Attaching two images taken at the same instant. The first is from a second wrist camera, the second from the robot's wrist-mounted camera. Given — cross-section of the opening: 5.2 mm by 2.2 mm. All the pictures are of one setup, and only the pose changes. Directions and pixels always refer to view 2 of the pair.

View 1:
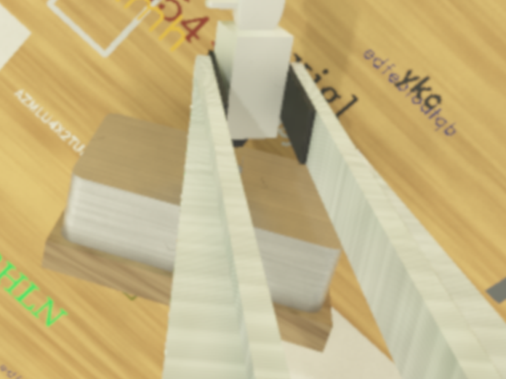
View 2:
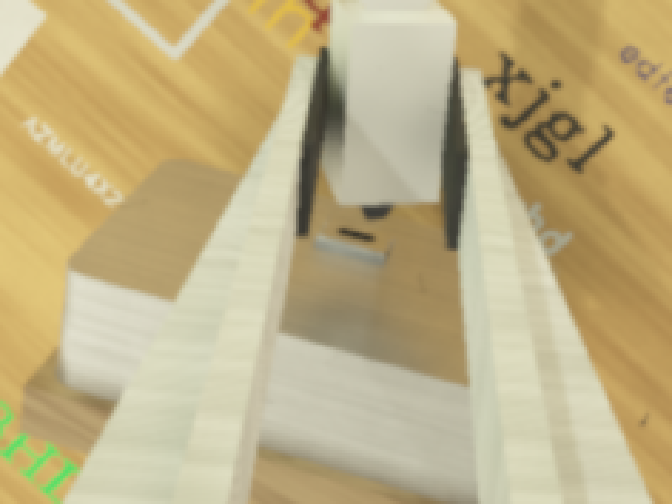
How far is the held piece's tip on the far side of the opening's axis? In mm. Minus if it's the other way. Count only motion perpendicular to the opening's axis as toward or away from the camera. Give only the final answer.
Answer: -2.9

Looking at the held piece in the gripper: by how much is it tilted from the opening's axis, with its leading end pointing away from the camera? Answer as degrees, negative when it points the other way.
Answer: 0.1

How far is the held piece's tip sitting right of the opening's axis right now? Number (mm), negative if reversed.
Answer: 2.0
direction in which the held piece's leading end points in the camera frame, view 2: [-0.07, 0.93, 0.37]
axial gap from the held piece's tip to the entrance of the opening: 4.5 mm

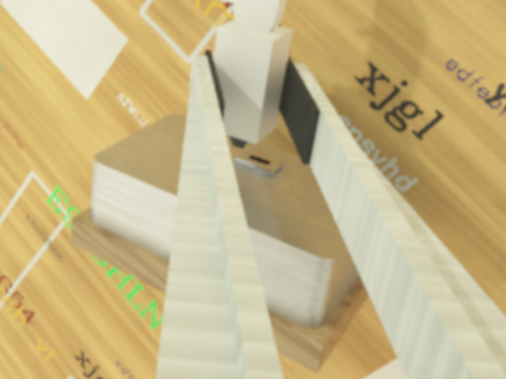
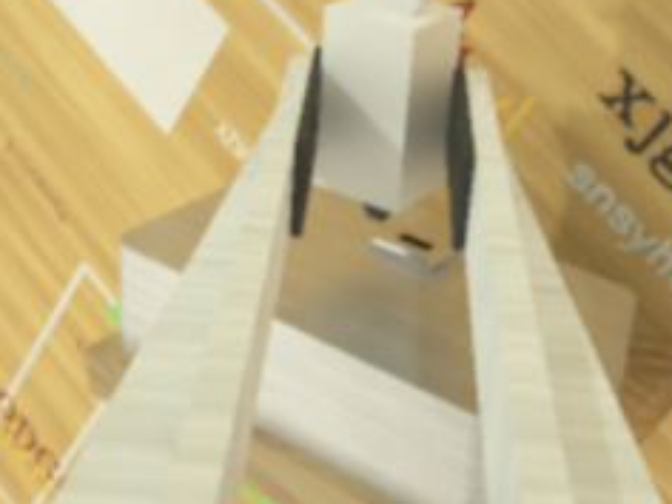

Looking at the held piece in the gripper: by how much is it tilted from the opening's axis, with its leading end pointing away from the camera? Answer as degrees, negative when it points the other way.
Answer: 0.0

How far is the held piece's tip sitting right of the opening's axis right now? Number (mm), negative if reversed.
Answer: -5.3
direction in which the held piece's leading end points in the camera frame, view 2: [-0.07, 0.93, 0.37]
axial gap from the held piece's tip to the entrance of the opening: 2.9 mm

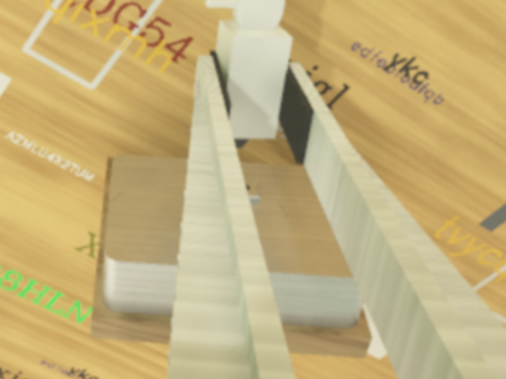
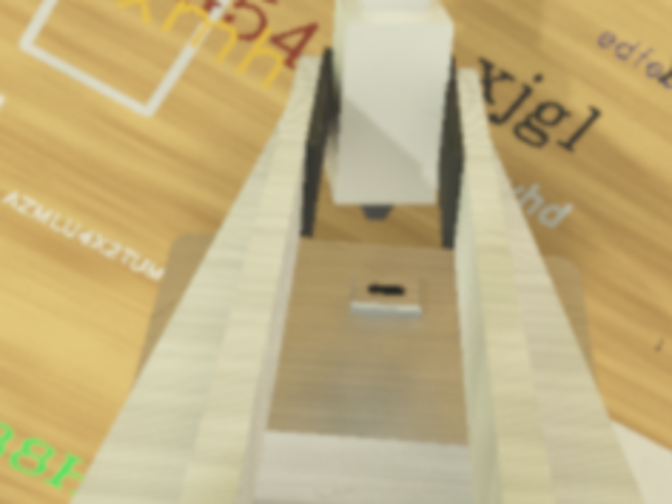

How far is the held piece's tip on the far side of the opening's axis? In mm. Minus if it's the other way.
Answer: -0.8

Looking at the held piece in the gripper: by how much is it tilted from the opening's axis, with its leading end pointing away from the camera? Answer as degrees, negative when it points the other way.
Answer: -10.9

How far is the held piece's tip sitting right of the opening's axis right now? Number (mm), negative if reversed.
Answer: -2.1
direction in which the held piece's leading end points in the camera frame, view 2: [-0.07, 0.93, 0.37]
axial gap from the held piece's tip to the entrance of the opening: 12.6 mm

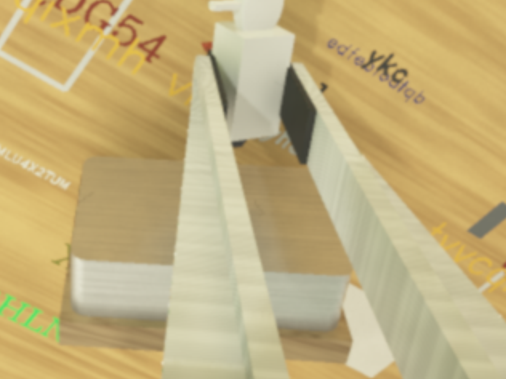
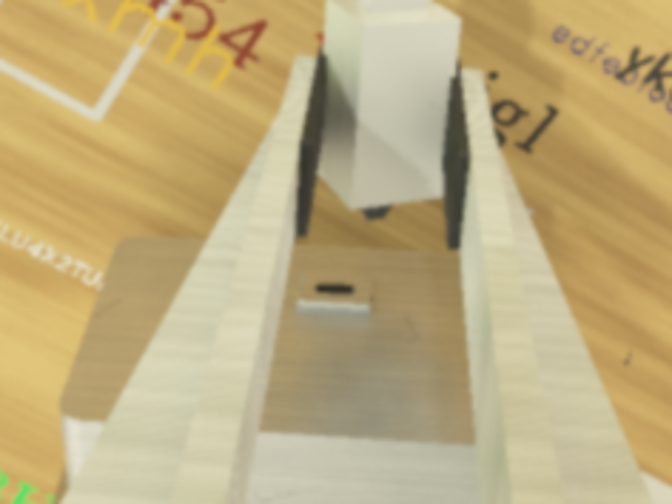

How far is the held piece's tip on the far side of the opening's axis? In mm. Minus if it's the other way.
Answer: 3.1

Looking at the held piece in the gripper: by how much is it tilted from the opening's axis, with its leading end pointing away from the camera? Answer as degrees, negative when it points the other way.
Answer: -7.8

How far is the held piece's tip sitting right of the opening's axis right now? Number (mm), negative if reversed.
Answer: 4.8
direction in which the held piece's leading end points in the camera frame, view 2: [-0.07, 0.93, 0.37]
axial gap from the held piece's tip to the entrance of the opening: 9.3 mm

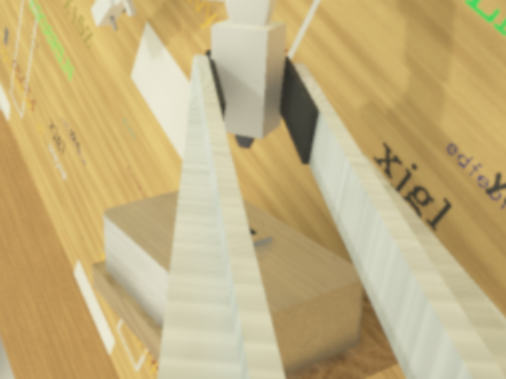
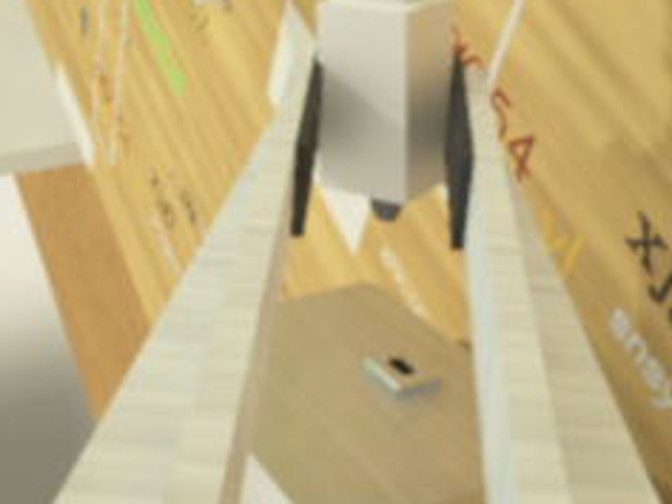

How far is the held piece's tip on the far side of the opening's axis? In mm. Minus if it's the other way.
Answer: -2.1

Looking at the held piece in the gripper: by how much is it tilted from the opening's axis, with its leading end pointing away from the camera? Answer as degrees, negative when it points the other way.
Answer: -0.7

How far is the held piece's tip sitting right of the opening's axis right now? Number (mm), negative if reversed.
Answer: -1.4
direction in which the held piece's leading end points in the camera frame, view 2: [0.01, 0.97, 0.25]
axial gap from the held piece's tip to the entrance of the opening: 21.7 mm

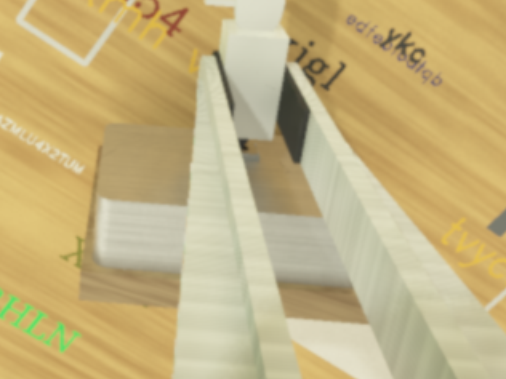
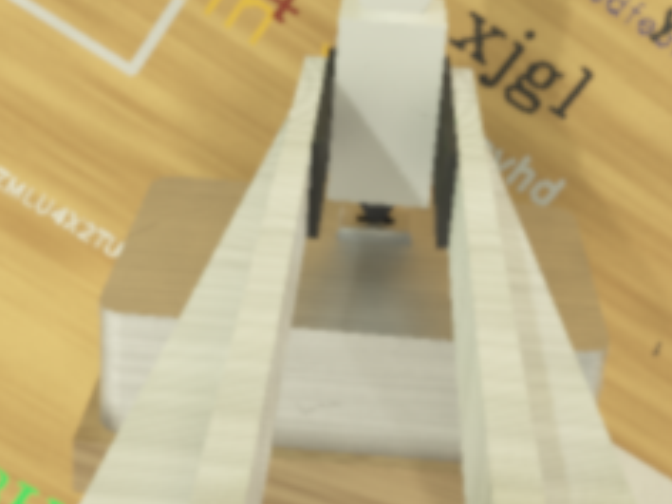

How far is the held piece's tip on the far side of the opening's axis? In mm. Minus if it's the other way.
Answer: 0.0

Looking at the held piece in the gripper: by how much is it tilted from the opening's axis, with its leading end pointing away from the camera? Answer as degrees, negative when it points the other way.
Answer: 0.0

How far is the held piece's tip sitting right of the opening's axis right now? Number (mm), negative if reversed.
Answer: 0.0
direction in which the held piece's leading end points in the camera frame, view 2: [-0.07, 0.93, 0.37]
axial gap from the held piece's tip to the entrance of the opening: 0.1 mm
